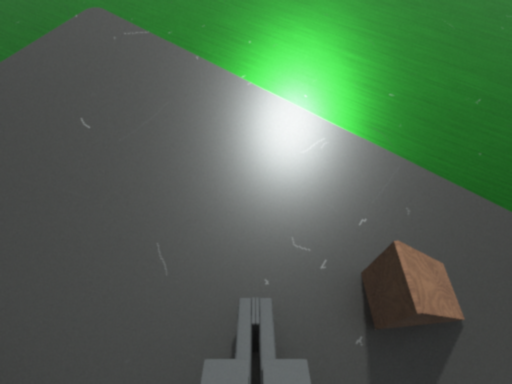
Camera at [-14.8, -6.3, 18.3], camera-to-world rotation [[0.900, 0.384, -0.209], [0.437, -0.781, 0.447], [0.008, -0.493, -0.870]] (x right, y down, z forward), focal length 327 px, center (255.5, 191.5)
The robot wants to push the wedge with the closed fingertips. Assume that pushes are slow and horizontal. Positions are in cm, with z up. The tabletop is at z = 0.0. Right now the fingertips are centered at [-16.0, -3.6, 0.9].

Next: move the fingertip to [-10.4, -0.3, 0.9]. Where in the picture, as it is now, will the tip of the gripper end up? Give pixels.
[380, 300]

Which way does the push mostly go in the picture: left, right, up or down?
right

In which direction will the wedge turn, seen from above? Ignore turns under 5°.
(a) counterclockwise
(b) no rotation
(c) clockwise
b

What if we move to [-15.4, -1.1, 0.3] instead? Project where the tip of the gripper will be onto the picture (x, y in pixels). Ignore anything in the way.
[285, 275]
